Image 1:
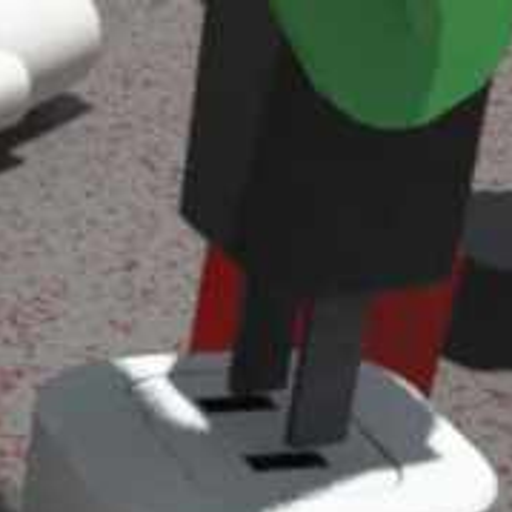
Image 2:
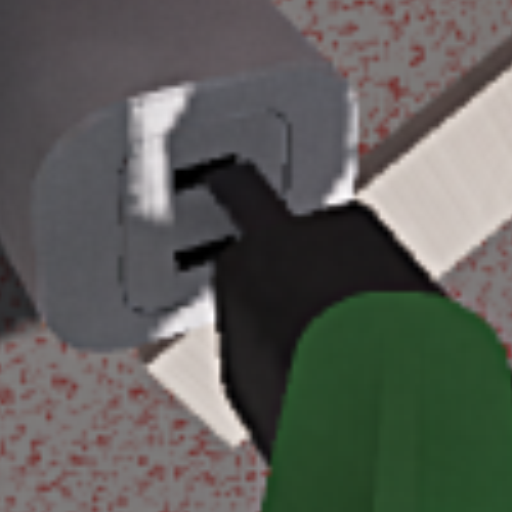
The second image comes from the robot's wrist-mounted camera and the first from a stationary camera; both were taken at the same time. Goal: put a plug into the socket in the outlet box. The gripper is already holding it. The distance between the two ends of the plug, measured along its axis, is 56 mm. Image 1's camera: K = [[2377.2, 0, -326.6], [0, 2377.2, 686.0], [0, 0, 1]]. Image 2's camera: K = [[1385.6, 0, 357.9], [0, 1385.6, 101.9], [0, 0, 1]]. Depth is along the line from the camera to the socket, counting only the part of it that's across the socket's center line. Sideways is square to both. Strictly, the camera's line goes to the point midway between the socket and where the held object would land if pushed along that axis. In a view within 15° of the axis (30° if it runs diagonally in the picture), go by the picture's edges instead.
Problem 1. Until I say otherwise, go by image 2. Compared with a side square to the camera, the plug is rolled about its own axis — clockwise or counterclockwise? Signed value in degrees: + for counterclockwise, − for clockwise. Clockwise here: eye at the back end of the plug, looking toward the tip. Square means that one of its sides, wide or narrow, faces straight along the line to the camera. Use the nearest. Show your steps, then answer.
Across its tip, its midline runs from (206, 218) to (252, 203)
Square to the camera, that would run from (209, 225) to (250, 195)
So it's rolled about 24° clockwise
=> -24
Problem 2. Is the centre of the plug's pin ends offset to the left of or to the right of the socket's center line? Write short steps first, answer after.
Tip at (229, 210), socket at (206, 214)
Gap along the axis ≈ 1.2 mm
Pushed straight in, it lands at (225, 205)
Its miss has a component of 20.8 px right
Scale that way ≈ 8.11 px/mm
Offset = 20.8 / 8.11 = 2.6 mm
=> Right
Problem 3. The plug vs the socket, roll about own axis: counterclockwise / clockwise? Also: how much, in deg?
Counterclockwise, 4°
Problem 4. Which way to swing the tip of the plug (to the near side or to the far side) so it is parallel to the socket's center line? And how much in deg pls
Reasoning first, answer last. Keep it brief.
If it were straight, the plug would be seen about 45° from end-on
It's seen about 43° from end-on
Its back end leans 45 - 43 = 2° to the near side, so its tip points to the far side
=> Near side, 2°
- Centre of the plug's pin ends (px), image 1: (284, 417)
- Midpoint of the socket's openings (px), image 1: (261, 431)
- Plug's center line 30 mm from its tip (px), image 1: (328, 140)
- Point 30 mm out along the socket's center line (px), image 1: (315, 157)
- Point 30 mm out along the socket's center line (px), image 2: (320, 369)
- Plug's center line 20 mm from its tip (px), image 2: (300, 307)
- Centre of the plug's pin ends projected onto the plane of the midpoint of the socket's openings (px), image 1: (282, 427)
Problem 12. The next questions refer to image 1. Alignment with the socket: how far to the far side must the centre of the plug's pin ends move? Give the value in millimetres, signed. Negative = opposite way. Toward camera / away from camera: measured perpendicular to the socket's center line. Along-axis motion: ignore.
-1.7
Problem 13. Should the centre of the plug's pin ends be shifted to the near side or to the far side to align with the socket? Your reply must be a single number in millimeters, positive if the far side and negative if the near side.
-1.7
